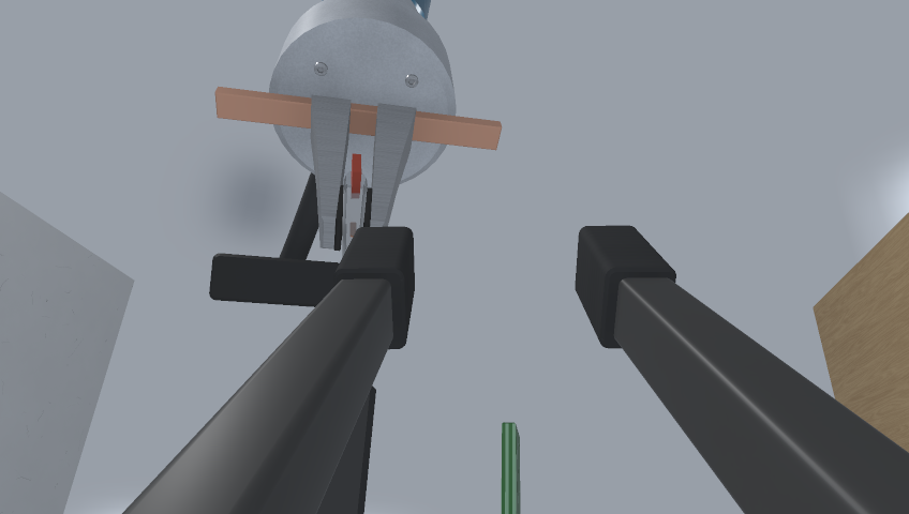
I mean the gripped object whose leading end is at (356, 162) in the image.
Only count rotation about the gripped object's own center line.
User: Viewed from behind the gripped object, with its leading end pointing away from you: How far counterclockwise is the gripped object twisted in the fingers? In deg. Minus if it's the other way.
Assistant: -6

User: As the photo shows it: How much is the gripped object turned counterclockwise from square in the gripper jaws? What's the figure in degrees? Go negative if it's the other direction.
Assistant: 6

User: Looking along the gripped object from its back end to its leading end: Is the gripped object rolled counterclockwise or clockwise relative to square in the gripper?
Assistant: Clockwise

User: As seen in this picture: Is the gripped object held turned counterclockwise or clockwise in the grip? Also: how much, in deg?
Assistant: 6° counterclockwise
